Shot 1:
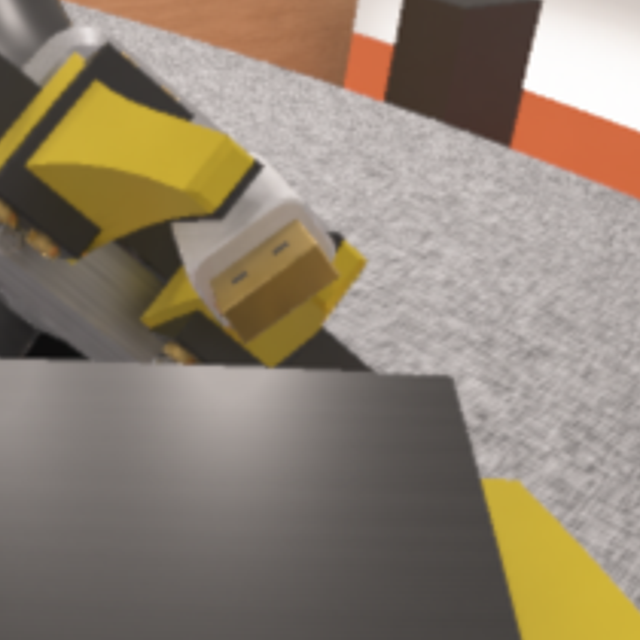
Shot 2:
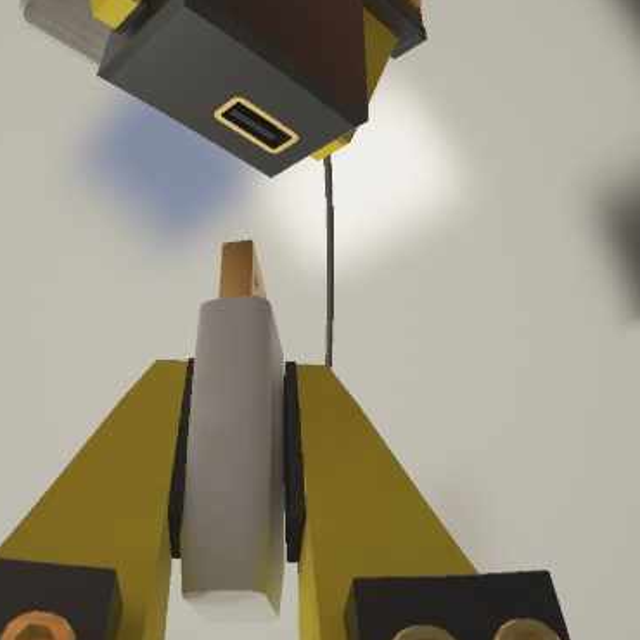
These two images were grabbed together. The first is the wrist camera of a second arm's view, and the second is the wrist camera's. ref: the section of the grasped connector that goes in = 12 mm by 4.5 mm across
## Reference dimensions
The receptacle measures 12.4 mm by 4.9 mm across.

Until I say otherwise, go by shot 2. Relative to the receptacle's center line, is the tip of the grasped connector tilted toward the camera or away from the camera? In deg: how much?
Away, 14°

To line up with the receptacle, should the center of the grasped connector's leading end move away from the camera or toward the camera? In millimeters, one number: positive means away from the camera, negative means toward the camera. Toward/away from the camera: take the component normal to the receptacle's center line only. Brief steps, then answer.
Shot 2: tip at [245, 269], receptacle at [256, 126]
Shot 1: tip at [281, 294], receptacle at [274, 466]
Let g be the gap along the axis, d the offset away from shot 2's camera, and s the offset to the right in shot 2
s ≈ 0.3 mm
In shot 2 it looks 21.2 mm out along the axis: 0.74 g + 0.68 d = 21.2
In shot 1 it looks 1.4 mm across the axis (right is positive): 0.69 d + 0.72 s = 1.4
Solving: g = 27.1 mm, d = 1.7 mm
Answer: -1.7

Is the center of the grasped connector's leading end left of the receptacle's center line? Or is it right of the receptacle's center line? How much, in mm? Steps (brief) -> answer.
Tip at [245, 269], receptacle at [256, 126]
Gap along the axis ≈ 27.2 mm
Pushed straight in, it lands at [258, 132]
Its miss has a component of 2.0 px right
Scale that way ≈ 5.91 px/mm
Offset = 2.0 / 5.91 = 0.3 mm
Answer: Right, 0.3 mm

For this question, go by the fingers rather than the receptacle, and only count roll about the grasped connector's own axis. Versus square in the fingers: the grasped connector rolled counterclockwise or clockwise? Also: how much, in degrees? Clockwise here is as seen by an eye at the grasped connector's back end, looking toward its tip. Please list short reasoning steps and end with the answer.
Across its tip, its midline runs from [230, 270] to [259, 267]
Square in the fingers, that would run from [229, 268] to [260, 269]
So it's rolled about 12° counterclockwise
Answer: Counterclockwise, 12°

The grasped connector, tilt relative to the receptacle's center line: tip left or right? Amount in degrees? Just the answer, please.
Left, 3°

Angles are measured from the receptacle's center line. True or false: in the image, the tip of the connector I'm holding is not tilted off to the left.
False

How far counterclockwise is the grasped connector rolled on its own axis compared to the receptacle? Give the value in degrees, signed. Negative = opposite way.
-37

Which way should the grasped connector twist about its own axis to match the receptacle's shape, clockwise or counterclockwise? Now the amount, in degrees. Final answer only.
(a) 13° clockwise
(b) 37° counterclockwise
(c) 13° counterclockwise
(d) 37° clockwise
b
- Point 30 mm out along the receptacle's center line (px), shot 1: [266, 290]
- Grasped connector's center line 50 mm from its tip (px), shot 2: [233, 607]
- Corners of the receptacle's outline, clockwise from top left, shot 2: [219, 115], [238, 100], [293, 137], [273, 149]
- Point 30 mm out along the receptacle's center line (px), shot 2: [241, 279]
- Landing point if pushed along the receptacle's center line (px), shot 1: [291, 455]
